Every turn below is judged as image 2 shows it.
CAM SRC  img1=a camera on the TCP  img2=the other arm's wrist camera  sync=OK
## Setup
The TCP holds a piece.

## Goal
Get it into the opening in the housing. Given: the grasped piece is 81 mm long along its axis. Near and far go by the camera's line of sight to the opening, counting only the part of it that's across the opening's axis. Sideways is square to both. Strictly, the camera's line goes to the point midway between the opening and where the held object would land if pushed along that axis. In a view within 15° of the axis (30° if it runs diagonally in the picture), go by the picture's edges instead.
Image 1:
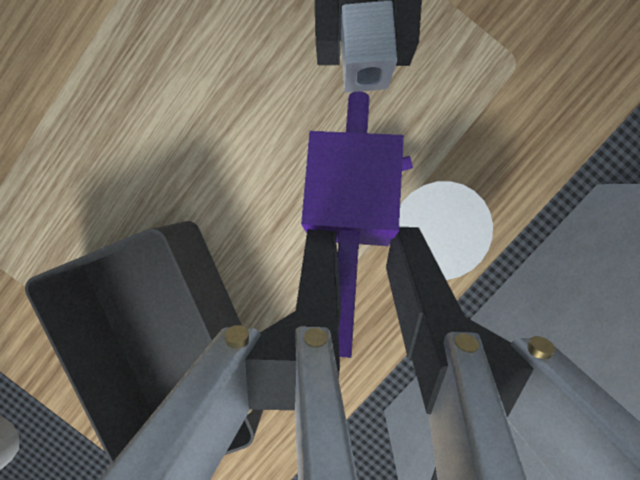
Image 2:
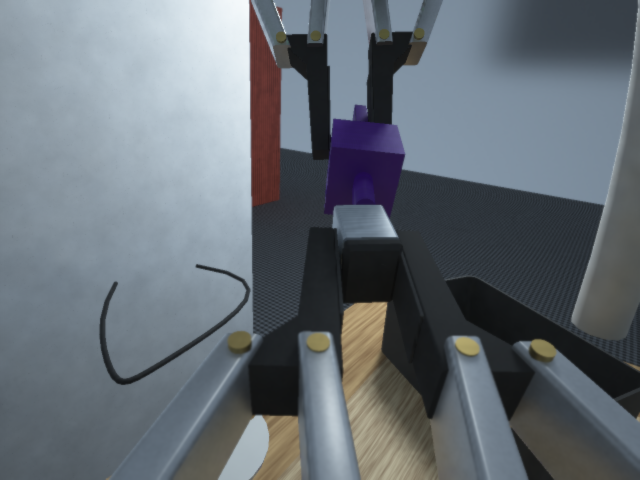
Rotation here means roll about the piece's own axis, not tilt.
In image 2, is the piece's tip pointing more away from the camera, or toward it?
toward

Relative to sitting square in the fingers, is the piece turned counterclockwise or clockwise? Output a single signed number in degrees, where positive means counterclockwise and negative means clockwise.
-6

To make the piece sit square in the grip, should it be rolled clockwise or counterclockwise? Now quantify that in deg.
counterclockwise, 6°
